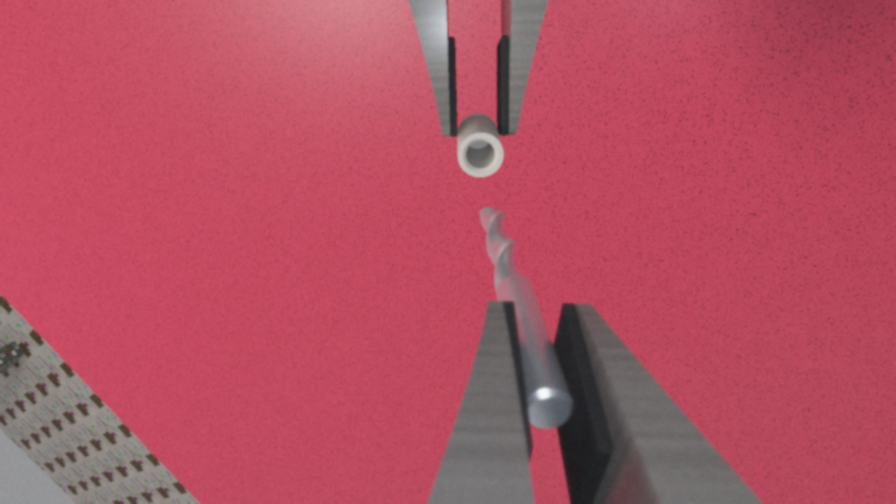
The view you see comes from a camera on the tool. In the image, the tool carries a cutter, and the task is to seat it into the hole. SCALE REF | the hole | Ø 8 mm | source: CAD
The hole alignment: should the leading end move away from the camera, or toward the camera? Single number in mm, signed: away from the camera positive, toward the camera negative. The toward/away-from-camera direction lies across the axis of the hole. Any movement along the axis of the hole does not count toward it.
-17.4

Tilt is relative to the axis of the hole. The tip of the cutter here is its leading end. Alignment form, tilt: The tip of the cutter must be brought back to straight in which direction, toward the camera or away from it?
The tip must be brought back 2° toward the camera.

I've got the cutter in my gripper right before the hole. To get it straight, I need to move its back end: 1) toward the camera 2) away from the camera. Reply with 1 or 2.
2

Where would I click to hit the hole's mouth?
(480, 155)

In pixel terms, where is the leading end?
(492, 213)

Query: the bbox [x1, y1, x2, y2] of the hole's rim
[466, 141, 495, 169]

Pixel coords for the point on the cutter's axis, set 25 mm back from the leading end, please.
(503, 251)

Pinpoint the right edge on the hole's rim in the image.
(495, 153)

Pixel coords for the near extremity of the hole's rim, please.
(478, 141)

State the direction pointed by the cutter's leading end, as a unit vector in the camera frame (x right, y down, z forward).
[-0.02, -0.43, 0.90]

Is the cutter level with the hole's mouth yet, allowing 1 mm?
yes

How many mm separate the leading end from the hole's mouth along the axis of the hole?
0.3 mm

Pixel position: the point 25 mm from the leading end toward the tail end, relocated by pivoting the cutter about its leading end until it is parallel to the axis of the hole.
(499, 255)

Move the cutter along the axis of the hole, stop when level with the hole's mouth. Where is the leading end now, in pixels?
(492, 212)
